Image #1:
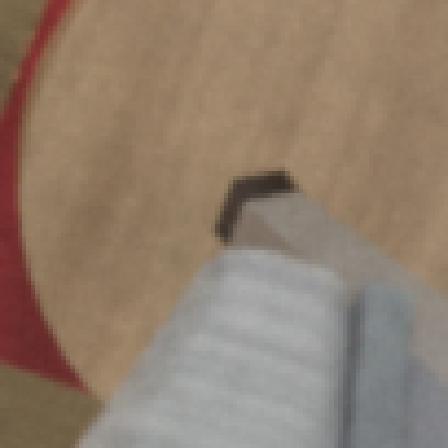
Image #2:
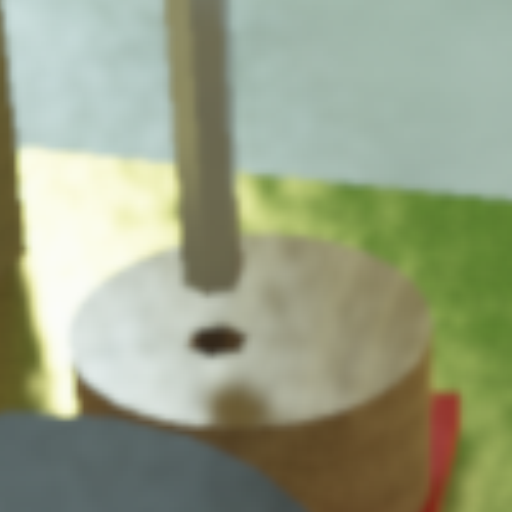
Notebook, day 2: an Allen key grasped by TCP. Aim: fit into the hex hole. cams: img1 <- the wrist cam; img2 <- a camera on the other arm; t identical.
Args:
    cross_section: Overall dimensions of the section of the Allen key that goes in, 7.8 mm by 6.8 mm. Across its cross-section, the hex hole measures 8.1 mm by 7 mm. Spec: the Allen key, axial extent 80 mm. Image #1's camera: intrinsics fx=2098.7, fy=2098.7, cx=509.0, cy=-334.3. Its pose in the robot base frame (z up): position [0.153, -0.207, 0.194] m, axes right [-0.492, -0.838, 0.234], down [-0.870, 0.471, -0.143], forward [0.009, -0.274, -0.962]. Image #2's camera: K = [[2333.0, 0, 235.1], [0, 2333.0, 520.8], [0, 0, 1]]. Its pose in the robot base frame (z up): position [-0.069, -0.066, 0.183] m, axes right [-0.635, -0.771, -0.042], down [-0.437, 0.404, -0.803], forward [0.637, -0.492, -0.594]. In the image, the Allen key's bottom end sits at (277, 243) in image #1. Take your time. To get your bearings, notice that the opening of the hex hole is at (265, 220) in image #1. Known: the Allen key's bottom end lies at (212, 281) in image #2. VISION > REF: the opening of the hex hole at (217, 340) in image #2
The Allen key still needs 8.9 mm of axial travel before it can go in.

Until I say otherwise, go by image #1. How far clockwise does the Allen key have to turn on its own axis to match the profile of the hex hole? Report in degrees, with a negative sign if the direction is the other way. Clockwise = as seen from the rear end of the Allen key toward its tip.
0
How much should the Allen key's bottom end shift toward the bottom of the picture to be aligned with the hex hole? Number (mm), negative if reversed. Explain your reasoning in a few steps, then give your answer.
Tip at (277, 243), hex hole at (265, 220)
Gap along the axis ≈ 8.9 mm
Pushed straight in, it lands at (262, 228)
Its miss has a component of 8.7 px toward the bottom of the picture
Scale that way ≈ 13.46 px/mm
Offset = 8.7 / 13.46 = 0.6 mm
=> -0.6
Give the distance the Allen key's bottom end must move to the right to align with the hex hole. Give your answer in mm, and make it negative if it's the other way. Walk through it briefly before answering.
Tip at (277, 243), hex hole at (265, 220)
Gap along the axis ≈ 8.9 mm
Pushed straight in, it lands at (262, 228)
Its miss has a component of 2.7 px to the left
Scale that way ≈ 13.08 px/mm
Offset = 2.7 / 13.08 = 0.2 mm
=> +0.2
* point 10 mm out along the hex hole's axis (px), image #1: (282, 235)
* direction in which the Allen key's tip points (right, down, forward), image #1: [-0.23, 0.14, 0.96]
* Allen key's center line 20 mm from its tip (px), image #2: (204, 133)
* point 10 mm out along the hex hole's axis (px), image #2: (213, 271)
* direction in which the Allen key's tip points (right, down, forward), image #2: [0.04, 0.80, 0.59]
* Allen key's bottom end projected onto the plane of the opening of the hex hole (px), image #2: (216, 343)
